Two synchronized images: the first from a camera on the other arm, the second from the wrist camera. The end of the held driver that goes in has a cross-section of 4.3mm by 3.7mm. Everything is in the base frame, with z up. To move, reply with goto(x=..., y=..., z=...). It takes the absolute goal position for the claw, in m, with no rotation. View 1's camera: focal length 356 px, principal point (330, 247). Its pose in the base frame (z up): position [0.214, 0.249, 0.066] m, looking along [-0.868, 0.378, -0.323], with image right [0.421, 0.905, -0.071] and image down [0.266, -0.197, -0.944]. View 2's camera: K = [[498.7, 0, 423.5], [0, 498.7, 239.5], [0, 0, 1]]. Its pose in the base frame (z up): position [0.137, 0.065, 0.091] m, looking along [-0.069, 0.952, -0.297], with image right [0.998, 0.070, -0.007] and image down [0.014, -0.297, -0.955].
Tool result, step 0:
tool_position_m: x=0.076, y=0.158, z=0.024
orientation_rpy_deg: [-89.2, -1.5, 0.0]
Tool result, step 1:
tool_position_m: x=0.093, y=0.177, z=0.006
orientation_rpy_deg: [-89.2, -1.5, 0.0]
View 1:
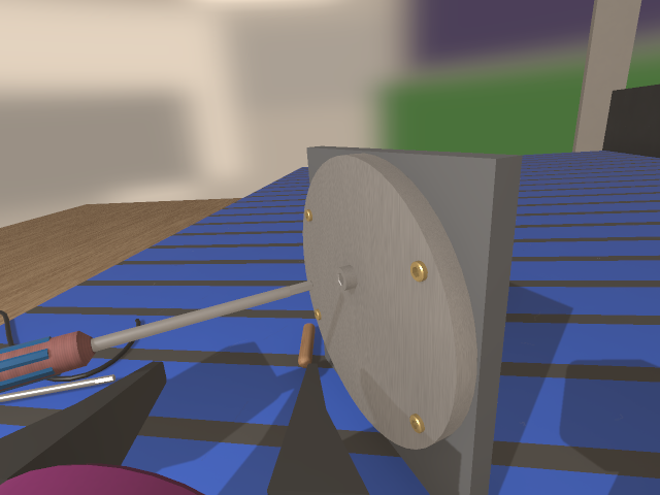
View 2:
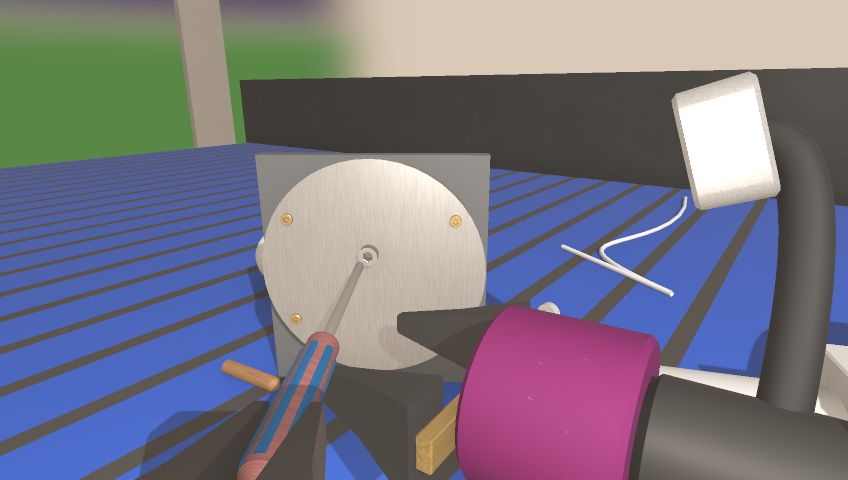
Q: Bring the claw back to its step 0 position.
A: goto(x=0.076, y=0.158, z=0.024)
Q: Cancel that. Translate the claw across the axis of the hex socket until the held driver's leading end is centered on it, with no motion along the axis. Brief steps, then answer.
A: Now at x=0.093, y=0.177, z=0.006
Move by x=0.001, y=0.000, z=0.000
x: 0.093 + 0.001 = 0.094
y: 0.177 + 0.000 = 0.177
z: 0.006 + 0.000 = 0.006
Answer: goto(x=0.094, y=0.177, z=0.006)
